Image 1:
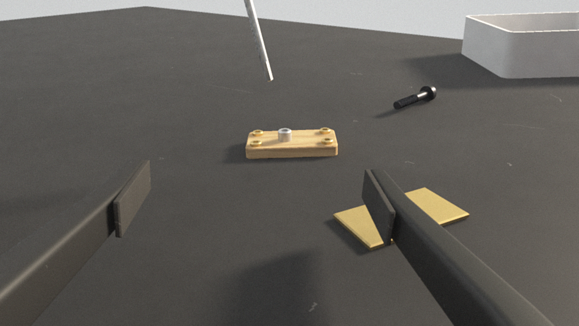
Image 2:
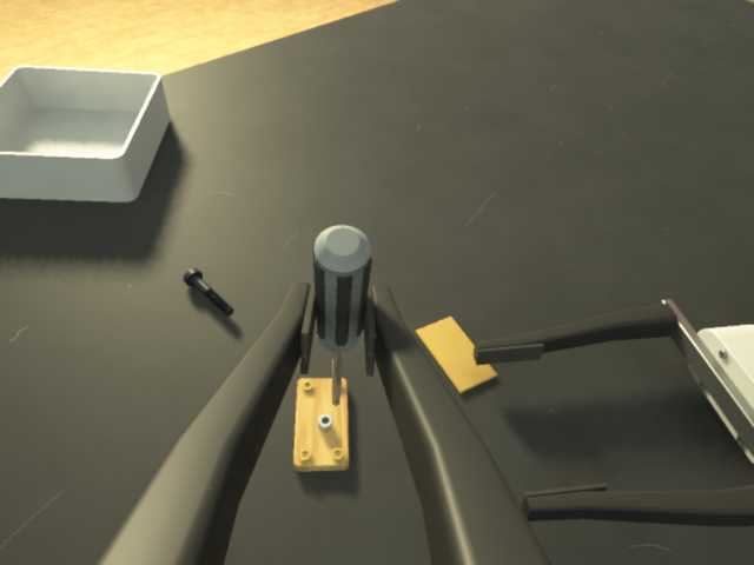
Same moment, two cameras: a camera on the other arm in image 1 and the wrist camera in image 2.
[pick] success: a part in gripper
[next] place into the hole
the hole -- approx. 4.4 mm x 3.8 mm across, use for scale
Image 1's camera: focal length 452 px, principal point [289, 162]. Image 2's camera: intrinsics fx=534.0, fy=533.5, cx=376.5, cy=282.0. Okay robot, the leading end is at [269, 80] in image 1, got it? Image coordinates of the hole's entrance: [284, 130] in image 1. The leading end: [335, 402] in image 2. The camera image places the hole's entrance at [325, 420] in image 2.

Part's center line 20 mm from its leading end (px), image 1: [259, 41]
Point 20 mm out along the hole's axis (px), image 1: [282, 94]
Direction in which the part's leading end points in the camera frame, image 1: [0.24, 0.89, 0.39]
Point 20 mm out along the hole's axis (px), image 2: [325, 400]
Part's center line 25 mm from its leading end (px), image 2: [336, 383]
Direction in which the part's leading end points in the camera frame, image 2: [-0.08, 0.50, 0.86]
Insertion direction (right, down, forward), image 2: [-0.08, 0.67, 0.74]
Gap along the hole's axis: 29 mm
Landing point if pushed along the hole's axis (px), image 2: [334, 432]
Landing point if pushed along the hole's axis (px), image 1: [272, 133]

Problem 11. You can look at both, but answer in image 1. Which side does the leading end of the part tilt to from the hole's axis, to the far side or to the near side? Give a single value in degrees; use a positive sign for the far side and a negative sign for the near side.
-1.0

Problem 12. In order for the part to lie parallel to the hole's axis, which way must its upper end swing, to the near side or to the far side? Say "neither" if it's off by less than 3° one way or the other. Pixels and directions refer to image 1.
neither

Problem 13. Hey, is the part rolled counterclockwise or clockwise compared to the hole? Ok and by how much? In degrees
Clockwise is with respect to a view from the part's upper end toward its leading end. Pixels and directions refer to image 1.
Unclear from this view: probably between 10.0° clockwise and 25.0° counterclockwise. A closer look or another angle would help.

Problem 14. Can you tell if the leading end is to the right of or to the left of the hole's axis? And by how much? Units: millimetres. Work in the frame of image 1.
7 mm left

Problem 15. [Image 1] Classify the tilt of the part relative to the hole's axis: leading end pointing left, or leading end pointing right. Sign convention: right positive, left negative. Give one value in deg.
+11.9

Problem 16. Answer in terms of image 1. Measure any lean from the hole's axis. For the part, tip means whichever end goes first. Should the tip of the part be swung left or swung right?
It should be swung left.

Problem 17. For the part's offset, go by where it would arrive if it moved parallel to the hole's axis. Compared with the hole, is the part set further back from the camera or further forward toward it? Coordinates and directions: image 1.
Further forward

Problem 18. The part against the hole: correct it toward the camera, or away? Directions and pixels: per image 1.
away

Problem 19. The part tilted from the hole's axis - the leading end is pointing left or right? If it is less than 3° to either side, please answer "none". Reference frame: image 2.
none
